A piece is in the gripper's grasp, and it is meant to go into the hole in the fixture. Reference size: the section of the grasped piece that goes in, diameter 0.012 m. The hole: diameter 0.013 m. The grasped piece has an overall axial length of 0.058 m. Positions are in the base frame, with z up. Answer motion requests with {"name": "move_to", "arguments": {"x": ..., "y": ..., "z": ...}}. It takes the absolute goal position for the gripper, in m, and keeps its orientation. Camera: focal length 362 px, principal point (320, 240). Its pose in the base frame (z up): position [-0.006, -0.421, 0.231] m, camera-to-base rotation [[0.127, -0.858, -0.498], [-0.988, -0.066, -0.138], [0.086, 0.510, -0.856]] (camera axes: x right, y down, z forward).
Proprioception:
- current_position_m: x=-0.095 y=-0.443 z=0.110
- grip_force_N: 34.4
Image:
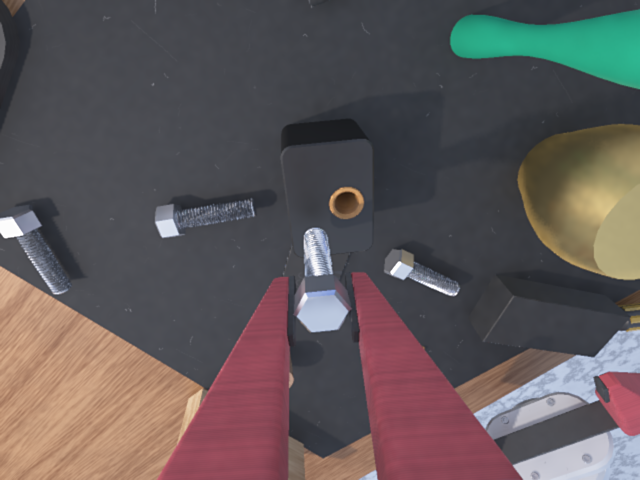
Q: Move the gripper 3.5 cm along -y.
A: {"name": "move_to", "arguments": {"x": -0.095, "y": -0.478, "z": 0.110}}
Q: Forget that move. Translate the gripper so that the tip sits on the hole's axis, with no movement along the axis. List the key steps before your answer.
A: Now at x=-0.095 y=-0.443 z=0.110
Move by x=0.014 y=-0.016 z=0.000
x: -0.095 + 0.014 = -0.081
y: -0.443 - 0.016 = -0.459
z: 0.110 + 0.000 = 0.110
=> {"name": "move_to", "arguments": {"x": -0.081, "y": -0.459, "z": 0.110}}
